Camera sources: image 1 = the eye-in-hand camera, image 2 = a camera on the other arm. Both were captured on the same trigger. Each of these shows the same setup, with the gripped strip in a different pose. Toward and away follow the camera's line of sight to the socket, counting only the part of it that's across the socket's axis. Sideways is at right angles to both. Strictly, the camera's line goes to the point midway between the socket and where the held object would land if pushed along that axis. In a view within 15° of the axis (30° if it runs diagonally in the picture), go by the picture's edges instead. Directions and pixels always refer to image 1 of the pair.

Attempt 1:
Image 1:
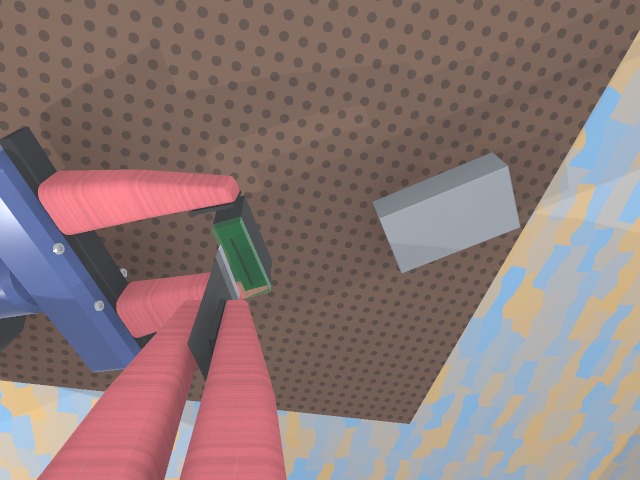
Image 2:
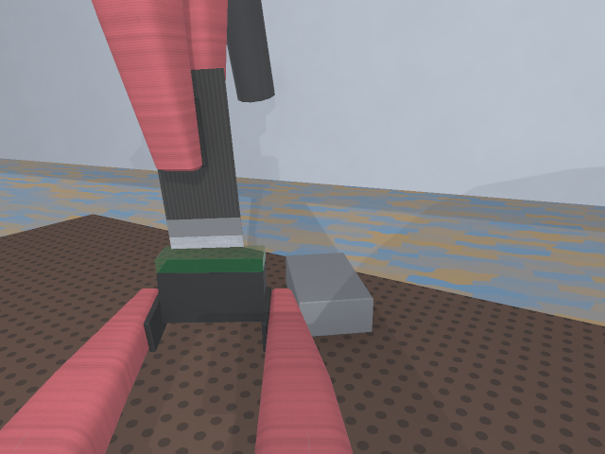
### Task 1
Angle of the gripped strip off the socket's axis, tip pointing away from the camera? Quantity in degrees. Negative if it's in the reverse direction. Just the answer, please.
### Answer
2
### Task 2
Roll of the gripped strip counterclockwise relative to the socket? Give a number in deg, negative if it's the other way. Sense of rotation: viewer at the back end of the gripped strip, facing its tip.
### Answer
-3
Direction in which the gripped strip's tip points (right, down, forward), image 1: [-0.02, -0.49, 0.87]
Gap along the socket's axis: 3.3 mm

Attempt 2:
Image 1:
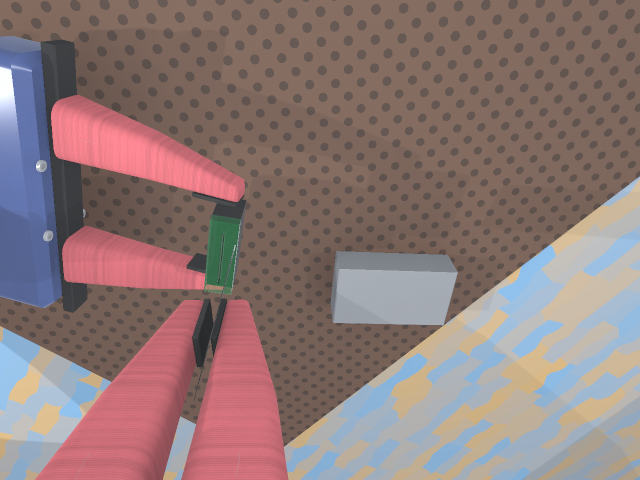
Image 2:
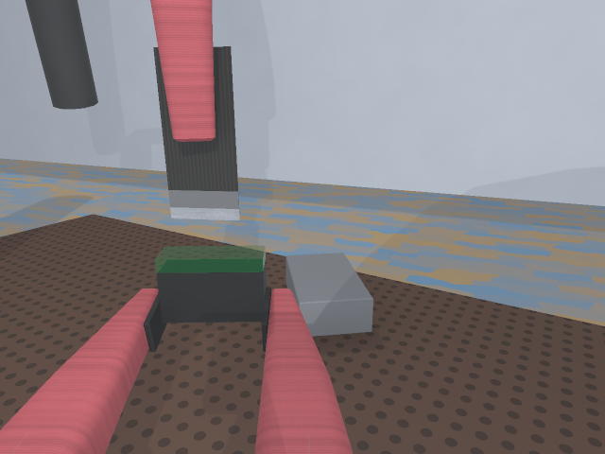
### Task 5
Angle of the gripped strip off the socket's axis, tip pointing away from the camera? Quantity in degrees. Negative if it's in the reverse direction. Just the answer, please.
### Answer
0
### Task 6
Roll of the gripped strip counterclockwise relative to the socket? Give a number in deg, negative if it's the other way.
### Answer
-7
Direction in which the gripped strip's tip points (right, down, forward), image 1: [-0.03, -0.49, 0.87]
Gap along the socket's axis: 10.0 mm

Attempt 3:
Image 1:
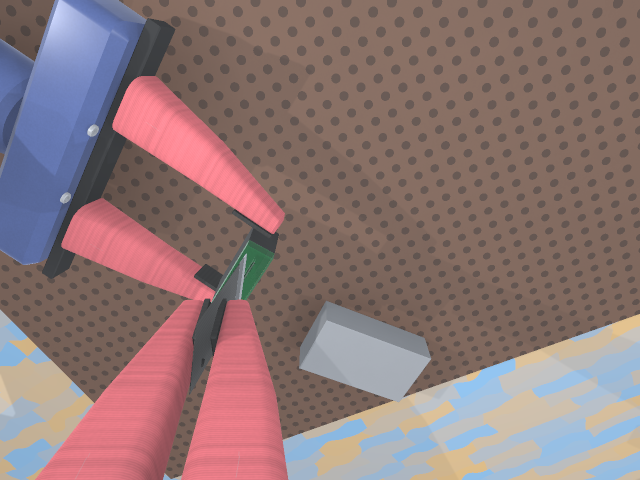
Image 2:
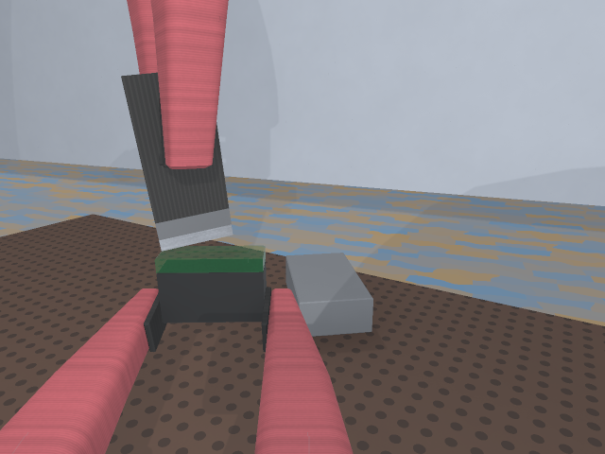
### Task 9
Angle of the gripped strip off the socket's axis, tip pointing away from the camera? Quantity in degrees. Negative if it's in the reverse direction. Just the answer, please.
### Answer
5
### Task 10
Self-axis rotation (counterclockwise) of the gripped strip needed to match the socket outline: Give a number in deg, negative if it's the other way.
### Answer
-22
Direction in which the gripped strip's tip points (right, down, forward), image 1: [0.10, -0.33, 0.94]
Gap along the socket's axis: 3.4 mm

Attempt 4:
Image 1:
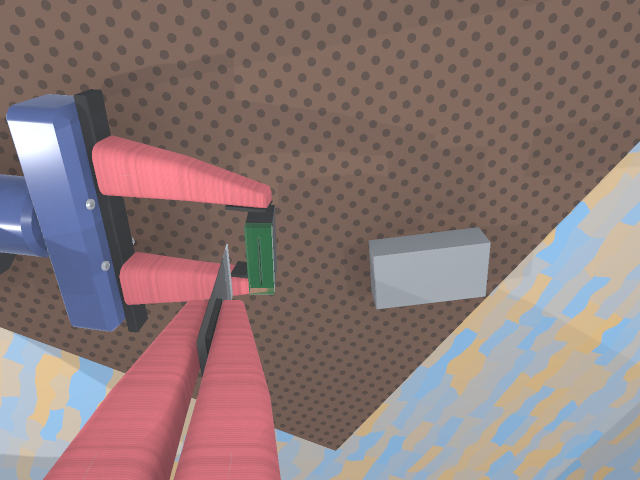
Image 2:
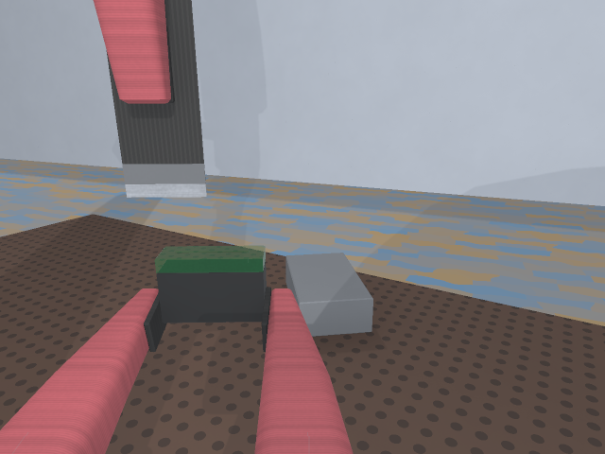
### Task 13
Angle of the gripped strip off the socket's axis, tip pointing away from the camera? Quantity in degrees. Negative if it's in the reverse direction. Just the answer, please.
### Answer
0
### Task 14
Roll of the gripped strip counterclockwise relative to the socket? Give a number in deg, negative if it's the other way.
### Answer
0
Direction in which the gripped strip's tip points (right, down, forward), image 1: [-0.02, -0.49, 0.87]
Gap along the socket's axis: 21.6 mm

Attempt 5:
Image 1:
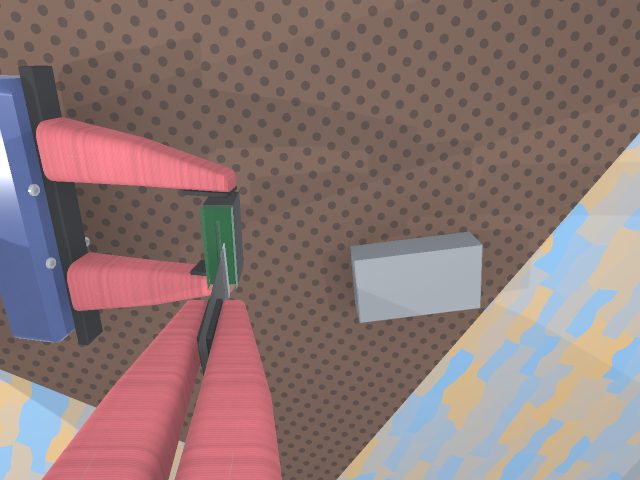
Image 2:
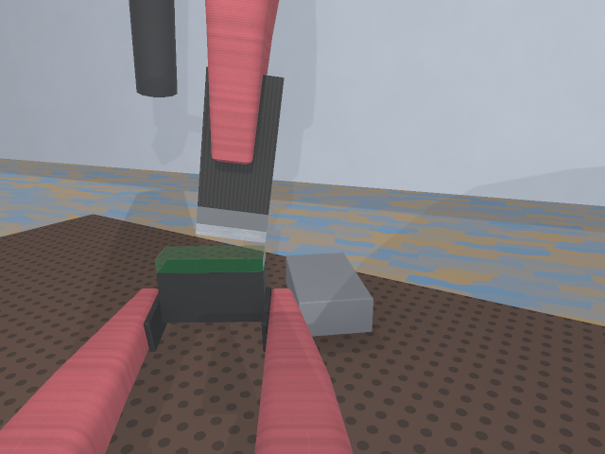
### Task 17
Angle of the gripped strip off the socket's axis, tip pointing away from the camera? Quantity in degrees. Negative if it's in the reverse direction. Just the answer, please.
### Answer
-7
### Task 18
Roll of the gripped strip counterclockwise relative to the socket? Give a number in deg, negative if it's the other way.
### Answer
0
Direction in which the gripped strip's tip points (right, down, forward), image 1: [-0.05, -0.51, 0.86]
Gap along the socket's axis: 3.4 mm
